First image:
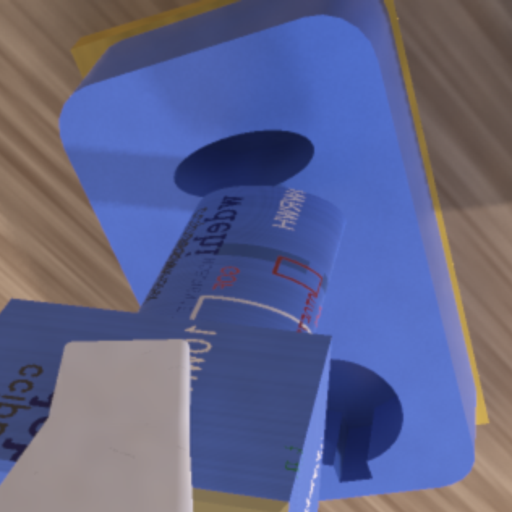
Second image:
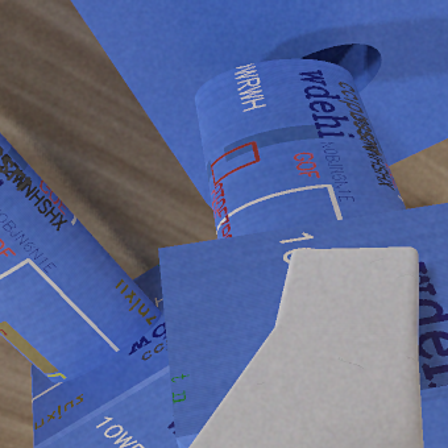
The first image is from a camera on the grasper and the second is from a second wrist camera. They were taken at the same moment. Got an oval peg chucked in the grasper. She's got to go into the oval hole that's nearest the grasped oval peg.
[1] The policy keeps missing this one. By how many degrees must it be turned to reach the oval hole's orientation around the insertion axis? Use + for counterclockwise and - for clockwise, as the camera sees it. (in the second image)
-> 19°

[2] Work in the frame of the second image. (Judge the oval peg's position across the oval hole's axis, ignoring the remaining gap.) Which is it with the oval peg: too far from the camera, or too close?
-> Too close to the camera, 6.7 mm.

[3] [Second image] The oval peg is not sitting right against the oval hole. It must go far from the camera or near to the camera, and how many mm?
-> Far from the camera, by 6.7 mm.

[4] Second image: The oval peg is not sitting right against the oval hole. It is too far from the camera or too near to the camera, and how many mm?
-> Too near to the camera, by 6.7 mm.

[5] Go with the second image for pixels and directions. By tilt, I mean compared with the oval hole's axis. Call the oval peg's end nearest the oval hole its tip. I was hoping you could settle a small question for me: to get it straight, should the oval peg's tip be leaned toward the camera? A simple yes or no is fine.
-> No

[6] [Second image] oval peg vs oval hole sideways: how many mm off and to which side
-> 7.9 mm, left

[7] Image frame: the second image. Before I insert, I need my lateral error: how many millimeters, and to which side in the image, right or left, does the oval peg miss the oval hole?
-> 7.9 mm, left

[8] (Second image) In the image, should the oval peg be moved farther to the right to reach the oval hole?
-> Yes
